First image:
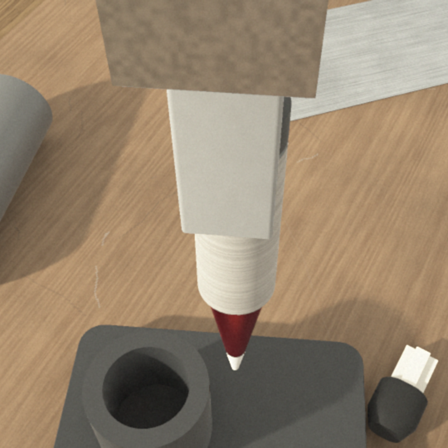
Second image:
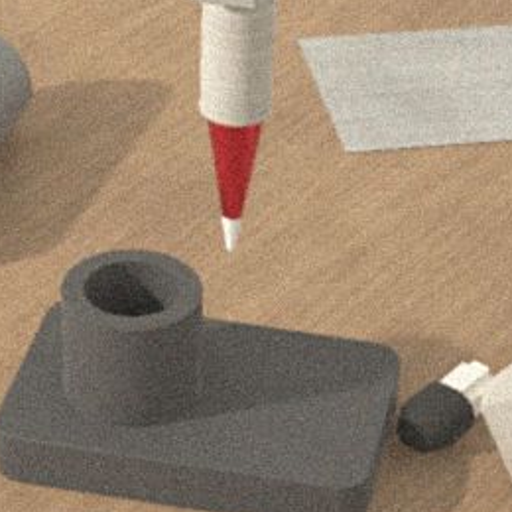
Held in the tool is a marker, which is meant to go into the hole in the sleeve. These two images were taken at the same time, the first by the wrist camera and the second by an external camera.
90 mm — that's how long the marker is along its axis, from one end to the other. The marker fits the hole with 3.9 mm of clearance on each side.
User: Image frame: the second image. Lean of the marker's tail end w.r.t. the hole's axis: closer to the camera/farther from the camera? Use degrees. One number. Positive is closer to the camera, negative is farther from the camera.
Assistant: -3

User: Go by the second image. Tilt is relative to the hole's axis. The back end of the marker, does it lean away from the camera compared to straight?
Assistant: Yes

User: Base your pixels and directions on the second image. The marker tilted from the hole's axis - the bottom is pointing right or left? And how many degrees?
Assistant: 1° left

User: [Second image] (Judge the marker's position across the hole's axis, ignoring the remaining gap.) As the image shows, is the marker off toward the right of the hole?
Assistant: Yes

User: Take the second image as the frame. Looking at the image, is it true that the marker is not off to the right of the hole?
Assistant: No

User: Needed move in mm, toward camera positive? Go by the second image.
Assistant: -5.4 mm
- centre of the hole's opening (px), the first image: [146, 386]
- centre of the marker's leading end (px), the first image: [235, 367]
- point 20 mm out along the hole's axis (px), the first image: [138, 354]
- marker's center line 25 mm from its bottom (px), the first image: [236, 315]
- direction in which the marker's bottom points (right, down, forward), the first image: [-0.01, 0.64, 0.77]
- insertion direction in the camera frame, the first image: [0.00, 0.60, 0.80]
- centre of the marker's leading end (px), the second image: [231, 249]
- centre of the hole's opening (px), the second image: [132, 288]
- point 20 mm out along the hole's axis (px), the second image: [131, 222]
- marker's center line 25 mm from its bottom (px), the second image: [234, 159]
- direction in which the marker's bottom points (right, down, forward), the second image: [-0.08, 0.80, 0.60]
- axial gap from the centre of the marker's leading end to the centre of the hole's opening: 16.1 mm
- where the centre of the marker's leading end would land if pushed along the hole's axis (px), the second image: [229, 302]
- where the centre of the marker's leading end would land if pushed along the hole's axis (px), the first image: [235, 392]

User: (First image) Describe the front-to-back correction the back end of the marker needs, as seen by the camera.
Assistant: Leaning toward the camera

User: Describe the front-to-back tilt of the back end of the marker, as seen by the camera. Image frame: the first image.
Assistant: Leaning away from the camera

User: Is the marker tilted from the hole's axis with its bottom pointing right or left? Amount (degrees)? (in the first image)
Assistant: 1° left

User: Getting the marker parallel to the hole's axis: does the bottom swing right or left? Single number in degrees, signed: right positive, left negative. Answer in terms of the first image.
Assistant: 1

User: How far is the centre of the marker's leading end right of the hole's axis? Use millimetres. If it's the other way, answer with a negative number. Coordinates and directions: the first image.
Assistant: 24.6
